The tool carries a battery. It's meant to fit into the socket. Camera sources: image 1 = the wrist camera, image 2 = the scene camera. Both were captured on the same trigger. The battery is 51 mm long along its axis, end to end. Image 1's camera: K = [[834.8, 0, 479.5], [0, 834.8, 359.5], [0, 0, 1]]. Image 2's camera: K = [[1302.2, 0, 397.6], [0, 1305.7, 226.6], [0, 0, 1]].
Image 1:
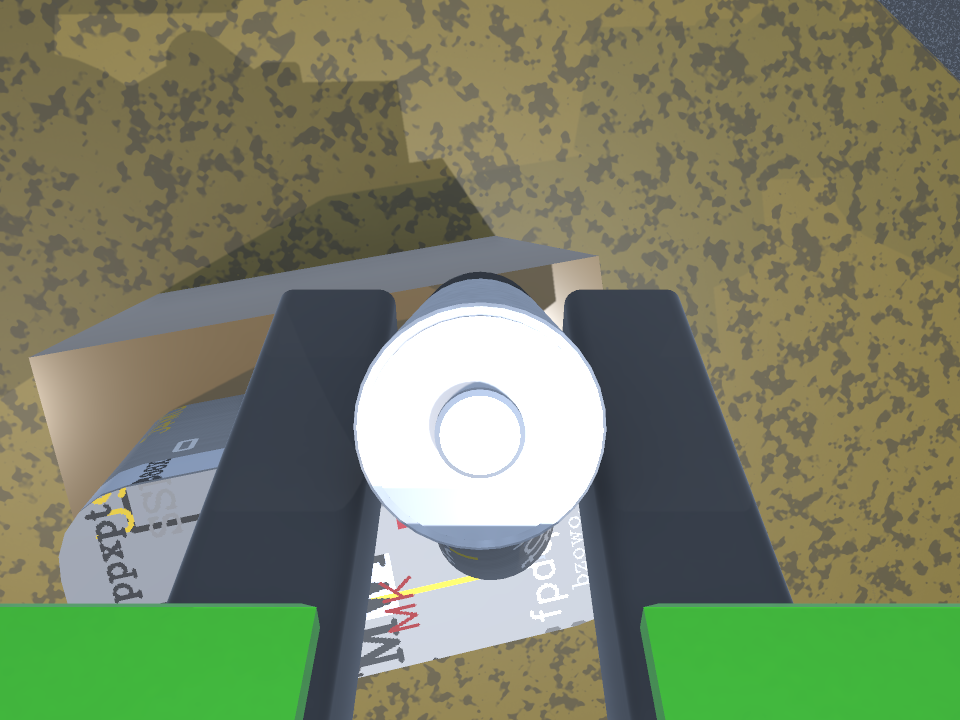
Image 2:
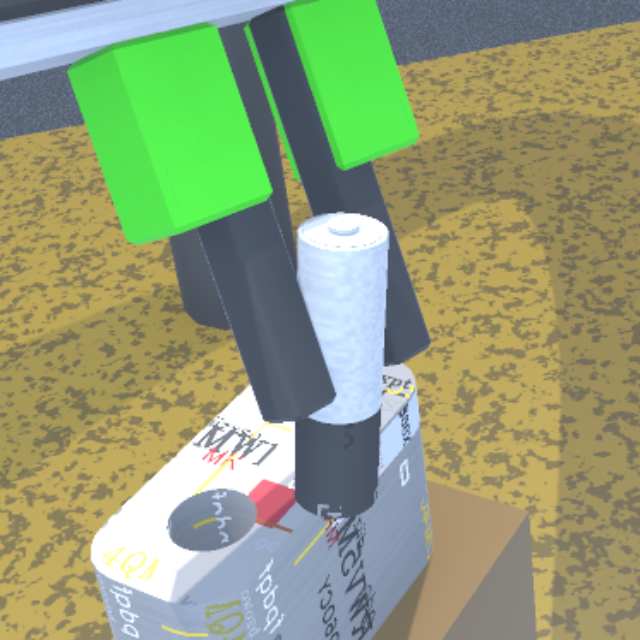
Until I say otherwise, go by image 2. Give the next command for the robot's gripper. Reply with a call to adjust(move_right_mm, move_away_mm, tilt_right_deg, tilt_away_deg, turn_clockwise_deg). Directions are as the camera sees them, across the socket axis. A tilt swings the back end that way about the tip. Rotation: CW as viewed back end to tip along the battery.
adjust(-22.6, 20.4, -9, -4, 0)
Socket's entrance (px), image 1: (495, 523)
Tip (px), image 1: (479, 333)
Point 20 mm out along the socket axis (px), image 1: (526, 585)
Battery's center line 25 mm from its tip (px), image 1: (479, 365)
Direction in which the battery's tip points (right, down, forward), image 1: [0.00, -0.14, 0.99]
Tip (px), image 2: (335, 494)
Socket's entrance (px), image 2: (212, 519)
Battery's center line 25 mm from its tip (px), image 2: (339, 368)
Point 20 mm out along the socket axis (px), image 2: (193, 436)
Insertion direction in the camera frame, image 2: [0.10, 0.87, 0.49]
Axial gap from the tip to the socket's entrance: 16.9 mm
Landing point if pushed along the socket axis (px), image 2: (347, 567)
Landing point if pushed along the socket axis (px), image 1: (459, 315)

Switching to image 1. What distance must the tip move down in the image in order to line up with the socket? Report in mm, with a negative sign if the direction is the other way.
30.0

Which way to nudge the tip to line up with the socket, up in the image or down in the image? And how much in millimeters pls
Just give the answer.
Down, 30.0 mm
